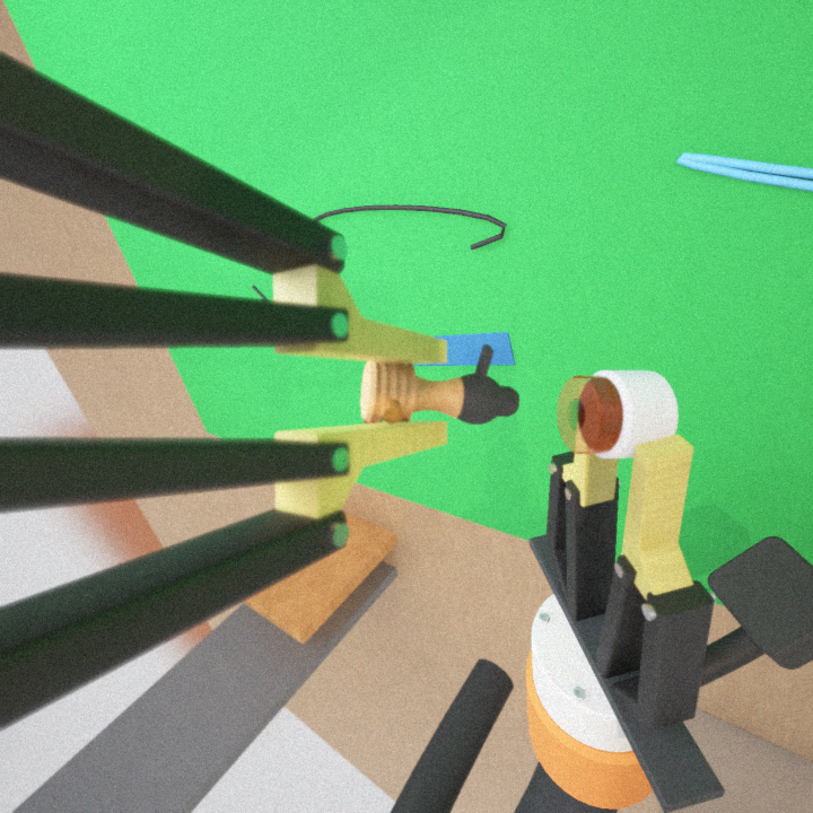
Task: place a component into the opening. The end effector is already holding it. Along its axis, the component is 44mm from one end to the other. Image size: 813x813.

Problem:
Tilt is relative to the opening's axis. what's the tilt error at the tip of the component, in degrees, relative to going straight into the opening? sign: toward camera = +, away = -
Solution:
-2.5°

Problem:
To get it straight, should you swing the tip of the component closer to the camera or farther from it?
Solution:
closer

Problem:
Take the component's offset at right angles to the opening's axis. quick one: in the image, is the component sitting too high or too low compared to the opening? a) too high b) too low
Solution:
a

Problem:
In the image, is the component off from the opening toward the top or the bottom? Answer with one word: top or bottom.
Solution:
top

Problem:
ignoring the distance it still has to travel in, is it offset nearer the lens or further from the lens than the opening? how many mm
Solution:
further from the lens, 7.9 mm

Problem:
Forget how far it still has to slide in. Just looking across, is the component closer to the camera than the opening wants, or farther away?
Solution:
farther away

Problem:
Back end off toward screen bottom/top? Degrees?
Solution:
Toward screen top, 4.6°

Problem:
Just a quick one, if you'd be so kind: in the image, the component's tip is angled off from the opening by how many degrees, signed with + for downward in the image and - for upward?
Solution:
+4.6°
